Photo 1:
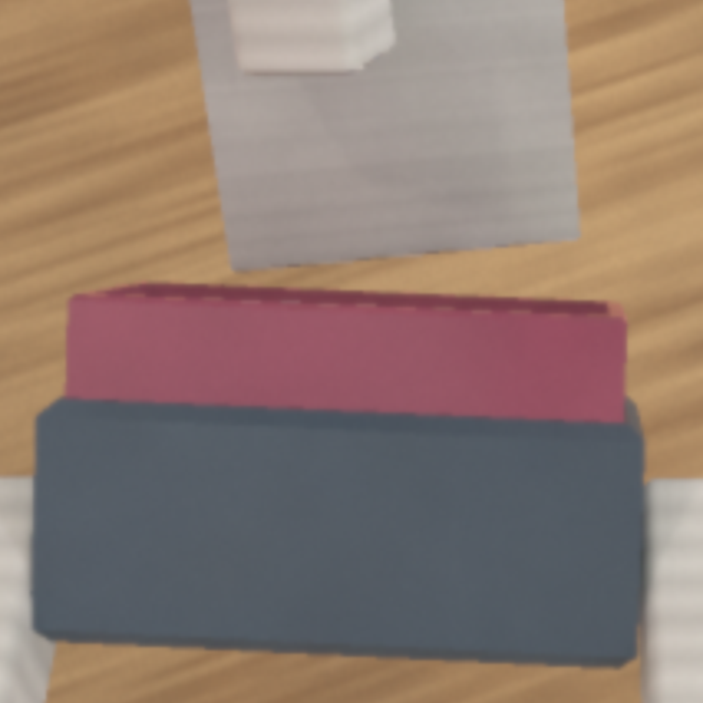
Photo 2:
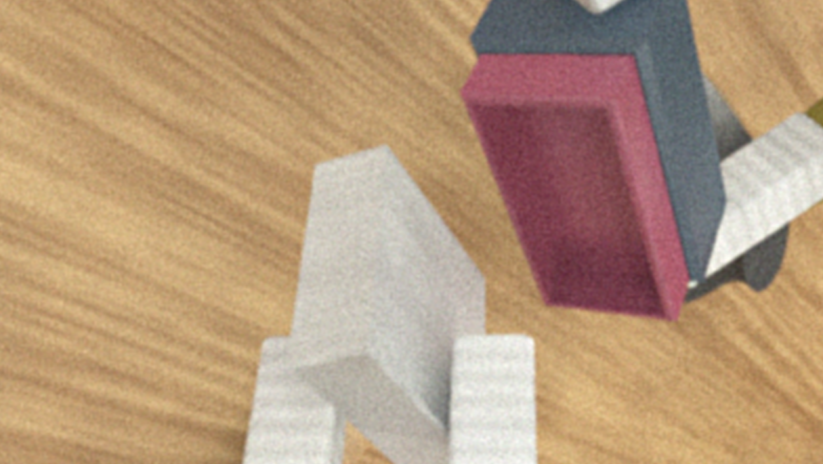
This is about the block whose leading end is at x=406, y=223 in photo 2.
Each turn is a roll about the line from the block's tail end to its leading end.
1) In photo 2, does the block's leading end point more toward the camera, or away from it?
Away
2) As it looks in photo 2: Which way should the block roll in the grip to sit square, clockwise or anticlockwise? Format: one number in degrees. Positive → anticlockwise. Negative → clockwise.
-21
